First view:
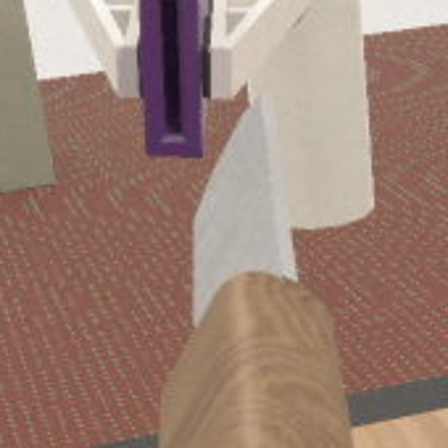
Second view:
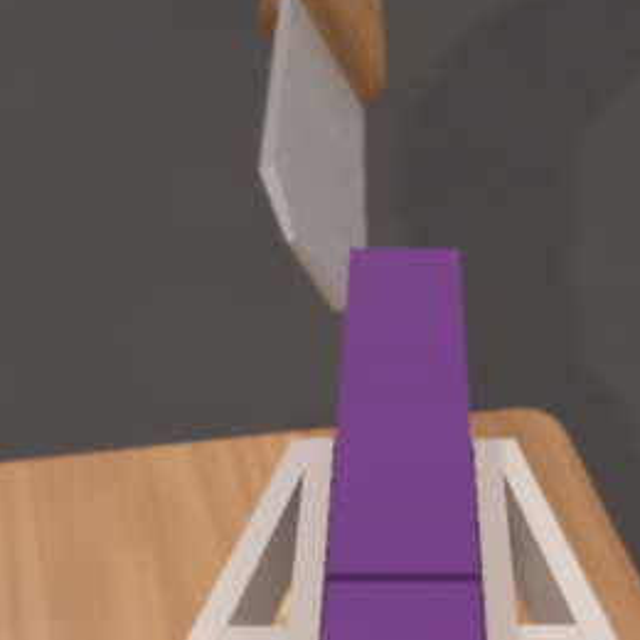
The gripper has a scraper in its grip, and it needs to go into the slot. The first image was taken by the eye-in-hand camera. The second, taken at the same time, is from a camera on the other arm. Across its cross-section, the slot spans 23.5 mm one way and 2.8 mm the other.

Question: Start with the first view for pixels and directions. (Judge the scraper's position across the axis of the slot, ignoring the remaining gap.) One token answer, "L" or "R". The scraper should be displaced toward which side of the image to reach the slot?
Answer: L

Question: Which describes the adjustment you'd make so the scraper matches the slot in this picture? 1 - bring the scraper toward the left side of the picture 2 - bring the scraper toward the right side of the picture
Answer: 1

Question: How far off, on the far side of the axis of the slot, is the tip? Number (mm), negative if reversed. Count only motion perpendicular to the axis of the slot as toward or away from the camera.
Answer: +1.9

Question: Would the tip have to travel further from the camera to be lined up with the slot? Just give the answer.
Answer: no

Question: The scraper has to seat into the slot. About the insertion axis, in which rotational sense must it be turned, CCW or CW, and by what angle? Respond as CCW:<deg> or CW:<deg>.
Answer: CCW:28

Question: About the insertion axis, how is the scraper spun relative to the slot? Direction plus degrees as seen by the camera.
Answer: CW 28°
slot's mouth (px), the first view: [170, 70]
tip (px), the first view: [230, 143]
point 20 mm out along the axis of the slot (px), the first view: [165, 108]
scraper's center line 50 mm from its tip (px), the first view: [239, 278]
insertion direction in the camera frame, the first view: [-0.05, -0.58, 0.81]
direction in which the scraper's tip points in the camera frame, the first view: [-0.09, -0.59, 0.80]
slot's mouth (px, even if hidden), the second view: [404, 383]
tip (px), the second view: [313, 274]
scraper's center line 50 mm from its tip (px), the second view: [320, 105]
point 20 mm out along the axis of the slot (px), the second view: [404, 281]
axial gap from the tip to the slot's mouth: 26.9 mm
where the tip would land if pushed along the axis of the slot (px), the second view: [298, 409]
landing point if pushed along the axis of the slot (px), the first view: [232, 90]

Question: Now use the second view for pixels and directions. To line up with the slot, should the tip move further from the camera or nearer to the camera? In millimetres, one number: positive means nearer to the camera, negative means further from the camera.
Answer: +4.0

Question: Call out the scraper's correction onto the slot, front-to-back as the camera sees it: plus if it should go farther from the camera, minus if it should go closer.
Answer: -4.0 mm
